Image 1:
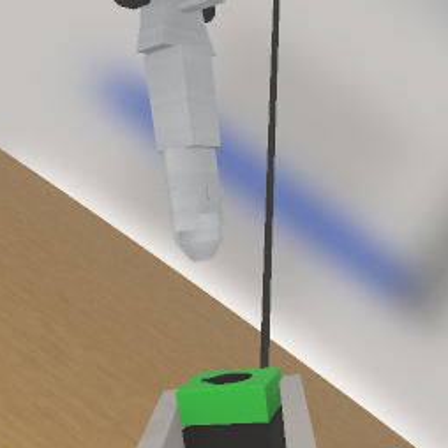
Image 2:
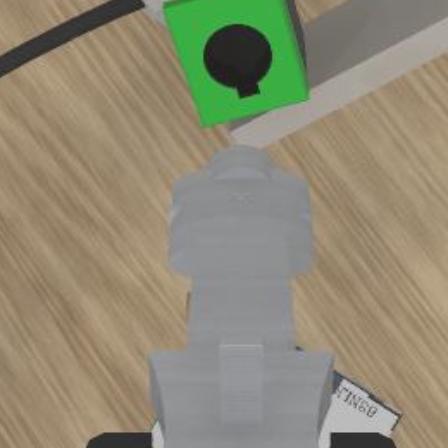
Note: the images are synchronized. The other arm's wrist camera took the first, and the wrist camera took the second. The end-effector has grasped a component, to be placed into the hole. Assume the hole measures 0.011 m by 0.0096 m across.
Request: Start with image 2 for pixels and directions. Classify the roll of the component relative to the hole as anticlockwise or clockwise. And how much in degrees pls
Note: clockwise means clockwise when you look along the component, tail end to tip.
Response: 16° clockwise

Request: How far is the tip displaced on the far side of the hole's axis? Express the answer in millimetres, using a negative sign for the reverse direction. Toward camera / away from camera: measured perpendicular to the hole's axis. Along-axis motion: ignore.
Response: +2.2

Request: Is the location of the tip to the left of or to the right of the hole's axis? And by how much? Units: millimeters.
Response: 0.5 mm right

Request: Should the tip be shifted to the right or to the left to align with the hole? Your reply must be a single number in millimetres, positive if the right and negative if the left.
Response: -0.5
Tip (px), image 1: (203,260)
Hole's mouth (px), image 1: (229,378)
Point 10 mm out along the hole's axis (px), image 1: (223,333)
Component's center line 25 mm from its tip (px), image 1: (189,145)
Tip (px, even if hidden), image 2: (241,160)
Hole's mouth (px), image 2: (237,56)
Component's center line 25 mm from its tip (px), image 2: (241,267)
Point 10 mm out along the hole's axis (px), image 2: (237,88)
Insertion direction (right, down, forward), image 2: [0.00, -0.63, 0.77]
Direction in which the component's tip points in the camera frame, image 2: [0.00, -0.63, 0.77]
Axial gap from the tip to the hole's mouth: 26.1 mm
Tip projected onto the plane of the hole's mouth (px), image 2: (241,71)
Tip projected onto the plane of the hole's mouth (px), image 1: (219,378)
